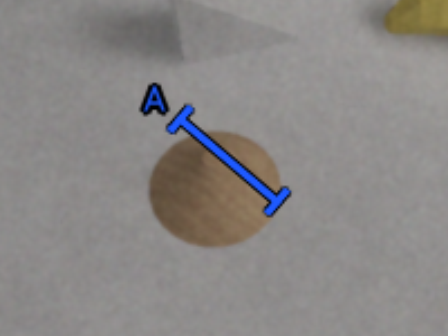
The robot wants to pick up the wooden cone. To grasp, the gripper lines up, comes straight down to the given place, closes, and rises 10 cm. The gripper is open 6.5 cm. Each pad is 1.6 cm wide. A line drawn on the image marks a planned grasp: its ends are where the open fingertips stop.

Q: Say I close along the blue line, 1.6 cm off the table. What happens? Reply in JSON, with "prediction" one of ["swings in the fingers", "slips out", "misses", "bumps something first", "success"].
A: {"prediction": "slips out"}
